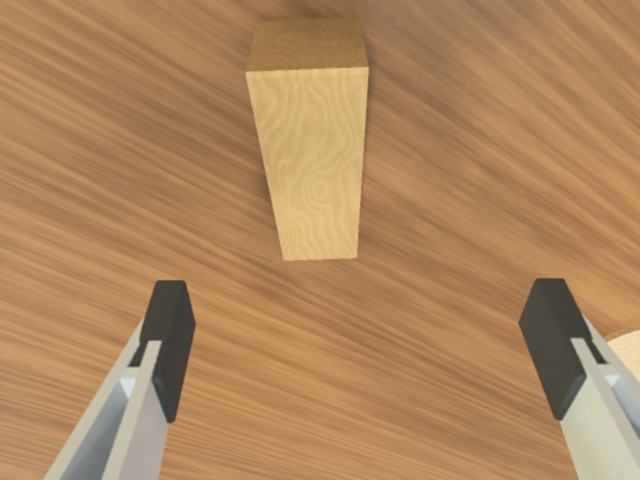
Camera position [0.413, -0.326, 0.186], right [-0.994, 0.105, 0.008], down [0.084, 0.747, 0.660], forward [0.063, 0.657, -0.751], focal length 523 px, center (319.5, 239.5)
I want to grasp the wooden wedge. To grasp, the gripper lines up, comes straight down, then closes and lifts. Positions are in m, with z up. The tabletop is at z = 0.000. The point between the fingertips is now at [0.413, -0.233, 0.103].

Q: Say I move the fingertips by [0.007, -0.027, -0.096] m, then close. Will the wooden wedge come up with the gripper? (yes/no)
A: yes

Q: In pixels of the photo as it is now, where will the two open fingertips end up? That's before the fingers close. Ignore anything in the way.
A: [200, 40] and [431, 40]

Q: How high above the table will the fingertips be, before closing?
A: 0.007 m

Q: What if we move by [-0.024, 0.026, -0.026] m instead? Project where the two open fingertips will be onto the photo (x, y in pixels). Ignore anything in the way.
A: [306, 291] and [565, 290]

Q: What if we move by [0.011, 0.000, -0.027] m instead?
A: [168, 233] and [454, 232]

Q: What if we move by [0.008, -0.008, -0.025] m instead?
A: [171, 214] and [470, 213]

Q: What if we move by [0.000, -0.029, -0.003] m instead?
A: [157, 197] and [541, 195]
